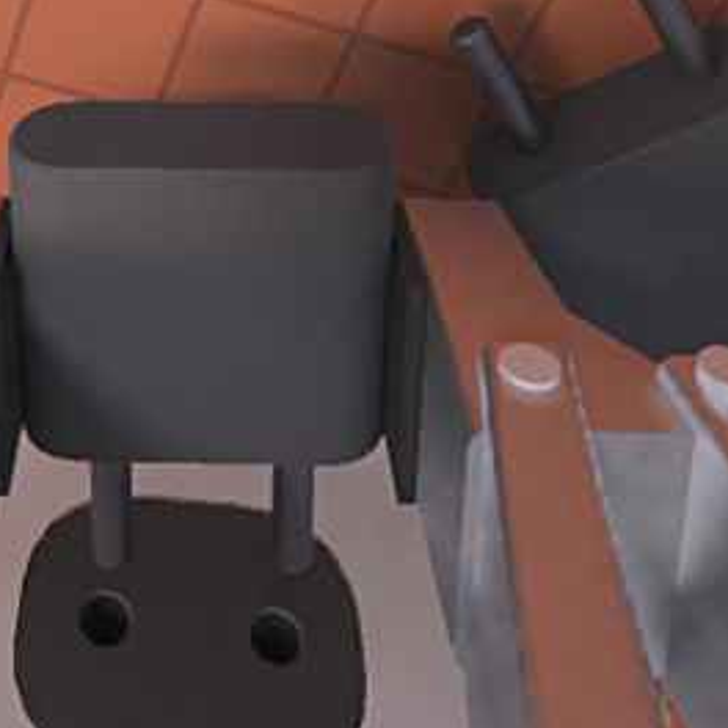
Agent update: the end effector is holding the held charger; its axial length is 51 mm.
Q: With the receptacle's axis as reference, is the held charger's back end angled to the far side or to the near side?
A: far side
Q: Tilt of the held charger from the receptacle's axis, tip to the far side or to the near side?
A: near side
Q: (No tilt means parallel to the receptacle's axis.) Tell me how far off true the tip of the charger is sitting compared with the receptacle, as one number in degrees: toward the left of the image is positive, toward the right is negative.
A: -8°
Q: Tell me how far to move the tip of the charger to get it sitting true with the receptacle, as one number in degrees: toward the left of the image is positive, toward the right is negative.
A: 8°
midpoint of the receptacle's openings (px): (190, 627)
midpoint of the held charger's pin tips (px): (202, 557)
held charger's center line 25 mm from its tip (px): (201, 360)
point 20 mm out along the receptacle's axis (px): (210, 508)
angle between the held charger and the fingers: 90°
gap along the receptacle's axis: 12.1 mm
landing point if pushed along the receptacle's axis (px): (190, 627)
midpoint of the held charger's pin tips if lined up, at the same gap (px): (202, 557)
